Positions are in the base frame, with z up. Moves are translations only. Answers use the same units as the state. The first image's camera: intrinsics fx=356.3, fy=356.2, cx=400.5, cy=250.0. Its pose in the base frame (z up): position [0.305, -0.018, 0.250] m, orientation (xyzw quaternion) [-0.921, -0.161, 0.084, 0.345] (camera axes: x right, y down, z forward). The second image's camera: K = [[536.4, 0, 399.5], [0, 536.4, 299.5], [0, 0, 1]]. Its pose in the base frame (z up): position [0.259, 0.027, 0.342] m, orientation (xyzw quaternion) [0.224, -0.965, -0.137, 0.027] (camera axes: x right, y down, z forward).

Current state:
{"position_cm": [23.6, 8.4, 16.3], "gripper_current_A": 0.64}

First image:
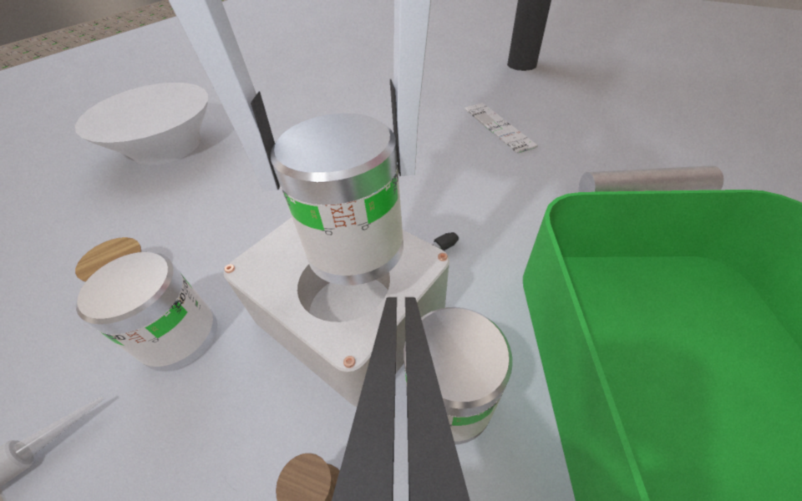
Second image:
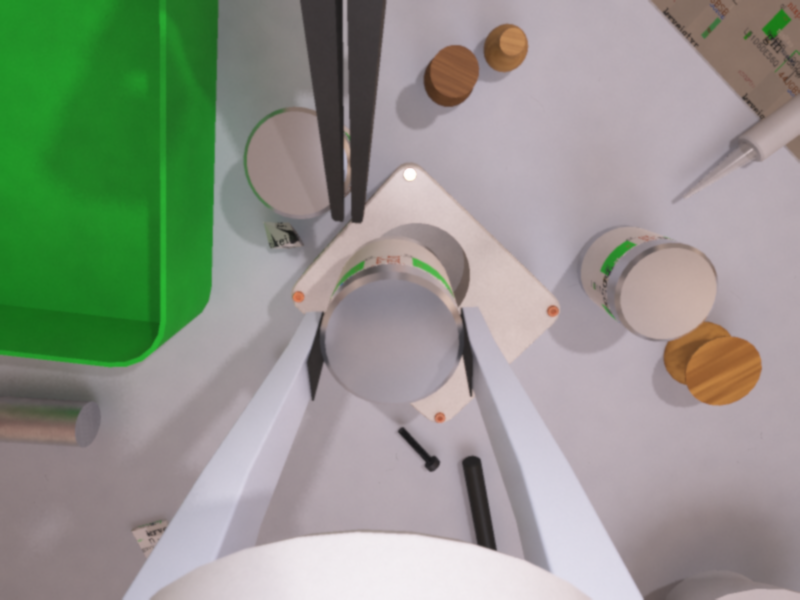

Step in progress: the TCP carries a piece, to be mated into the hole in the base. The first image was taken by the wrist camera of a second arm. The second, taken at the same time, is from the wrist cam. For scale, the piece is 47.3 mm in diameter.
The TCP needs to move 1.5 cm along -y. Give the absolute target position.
[23.6, 6.9, 16.3]
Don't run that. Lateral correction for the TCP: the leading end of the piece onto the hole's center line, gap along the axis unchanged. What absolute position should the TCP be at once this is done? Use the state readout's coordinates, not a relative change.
[22.7, 8.0, 16.3]
